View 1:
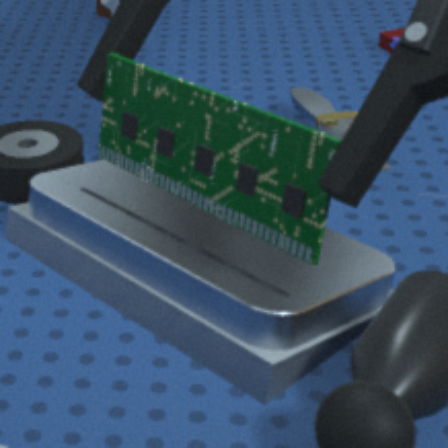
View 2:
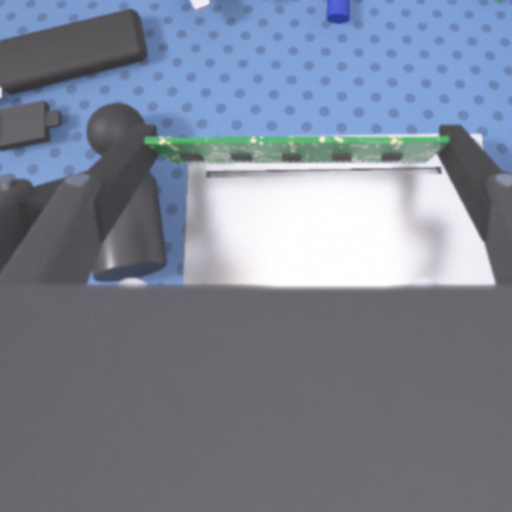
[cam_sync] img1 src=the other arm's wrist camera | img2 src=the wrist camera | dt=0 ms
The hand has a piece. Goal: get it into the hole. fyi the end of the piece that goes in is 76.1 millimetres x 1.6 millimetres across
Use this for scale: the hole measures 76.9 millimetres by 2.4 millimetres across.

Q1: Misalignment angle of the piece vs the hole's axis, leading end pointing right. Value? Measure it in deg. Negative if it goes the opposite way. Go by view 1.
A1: 0

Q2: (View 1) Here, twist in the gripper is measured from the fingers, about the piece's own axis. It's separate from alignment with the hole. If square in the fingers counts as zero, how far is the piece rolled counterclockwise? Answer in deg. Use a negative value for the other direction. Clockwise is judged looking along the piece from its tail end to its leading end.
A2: 0

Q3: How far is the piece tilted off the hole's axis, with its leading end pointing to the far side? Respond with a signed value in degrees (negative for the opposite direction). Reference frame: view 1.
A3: 1

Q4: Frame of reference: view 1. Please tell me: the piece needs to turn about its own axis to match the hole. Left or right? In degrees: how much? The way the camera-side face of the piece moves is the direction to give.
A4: Right, 1°

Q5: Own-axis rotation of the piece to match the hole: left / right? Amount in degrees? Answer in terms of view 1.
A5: Right, 1°

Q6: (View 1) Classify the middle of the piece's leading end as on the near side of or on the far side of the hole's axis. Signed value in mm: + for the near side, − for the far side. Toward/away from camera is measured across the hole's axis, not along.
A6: 6

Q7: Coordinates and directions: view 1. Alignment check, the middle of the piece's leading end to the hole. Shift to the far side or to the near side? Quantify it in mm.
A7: Far side, 6 mm
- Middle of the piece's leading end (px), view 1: (195, 204)
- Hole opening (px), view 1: (173, 236)
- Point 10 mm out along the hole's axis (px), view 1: (178, 202)
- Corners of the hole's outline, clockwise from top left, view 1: (80, 190), (86, 188), (289, 293), (283, 295)
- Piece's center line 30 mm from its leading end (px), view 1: (210, 94)
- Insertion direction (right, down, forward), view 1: [-0.08, 0.94, 0.33]
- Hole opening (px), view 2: (324, 172)
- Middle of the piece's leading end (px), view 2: (300, 161)
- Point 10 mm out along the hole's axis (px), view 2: (324, 167)
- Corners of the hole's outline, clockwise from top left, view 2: (209, 170), (438, 166), (439, 173), (209, 177)
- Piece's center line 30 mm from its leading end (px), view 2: (296, 140)
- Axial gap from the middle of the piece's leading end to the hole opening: 13 mm
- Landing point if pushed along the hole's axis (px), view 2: (301, 167)
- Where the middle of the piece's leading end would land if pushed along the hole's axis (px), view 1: (189, 248)
